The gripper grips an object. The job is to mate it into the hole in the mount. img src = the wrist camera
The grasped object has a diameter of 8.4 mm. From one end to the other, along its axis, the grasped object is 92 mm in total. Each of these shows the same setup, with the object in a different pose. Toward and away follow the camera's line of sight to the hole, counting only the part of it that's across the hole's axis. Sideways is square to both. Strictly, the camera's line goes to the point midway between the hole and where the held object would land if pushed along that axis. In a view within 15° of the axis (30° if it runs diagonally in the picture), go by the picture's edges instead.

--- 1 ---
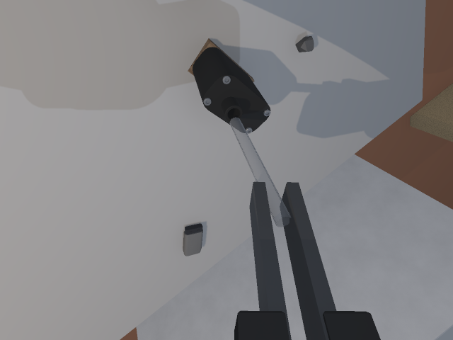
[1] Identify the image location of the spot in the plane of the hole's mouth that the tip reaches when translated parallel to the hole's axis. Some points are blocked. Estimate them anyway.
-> [234, 121]
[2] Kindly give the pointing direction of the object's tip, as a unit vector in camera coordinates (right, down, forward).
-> [-0.23, -0.65, 0.72]

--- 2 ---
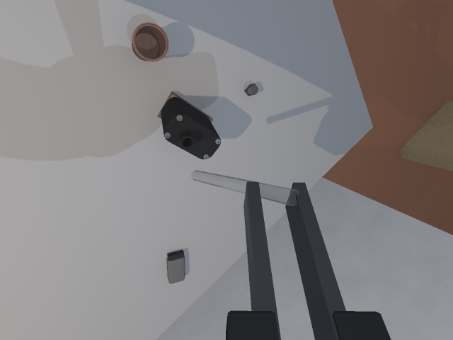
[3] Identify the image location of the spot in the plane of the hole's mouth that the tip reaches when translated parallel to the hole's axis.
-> [186, 144]
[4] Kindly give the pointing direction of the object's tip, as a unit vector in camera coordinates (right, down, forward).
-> [-0.61, -0.08, 0.79]

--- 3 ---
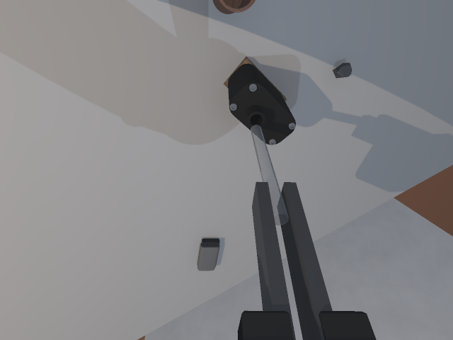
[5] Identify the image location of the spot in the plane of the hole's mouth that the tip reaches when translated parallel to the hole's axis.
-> [255, 129]
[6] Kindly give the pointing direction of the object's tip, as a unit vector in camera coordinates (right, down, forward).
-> [-0.02, -0.58, 0.81]
